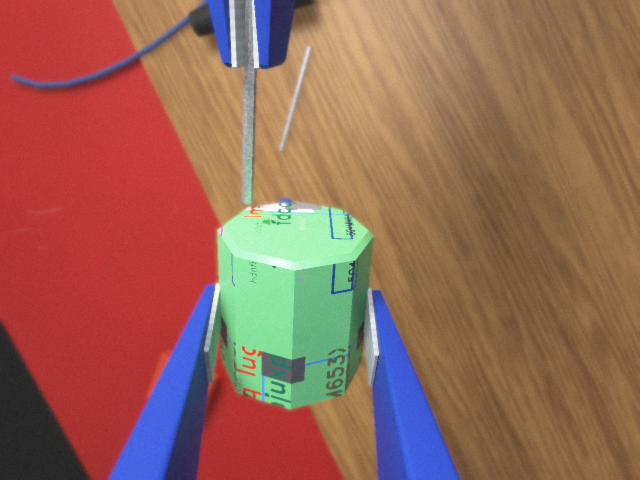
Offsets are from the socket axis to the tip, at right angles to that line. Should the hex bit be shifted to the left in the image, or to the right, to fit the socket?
It should be shifted to the right.

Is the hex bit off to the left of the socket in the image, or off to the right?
It's off to the left.

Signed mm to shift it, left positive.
-6.0 mm

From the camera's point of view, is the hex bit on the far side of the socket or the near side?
The far side

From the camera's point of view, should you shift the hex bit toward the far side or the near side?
The near side

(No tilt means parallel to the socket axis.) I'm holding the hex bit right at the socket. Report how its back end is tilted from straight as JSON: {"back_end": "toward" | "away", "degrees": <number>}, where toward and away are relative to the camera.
{"back_end": "toward", "degrees": 3}

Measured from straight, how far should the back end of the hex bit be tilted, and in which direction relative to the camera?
3°, away from the camera

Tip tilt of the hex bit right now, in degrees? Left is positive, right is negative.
+2°

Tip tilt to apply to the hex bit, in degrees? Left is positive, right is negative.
-2°

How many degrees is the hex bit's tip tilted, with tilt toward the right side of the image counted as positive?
-2°
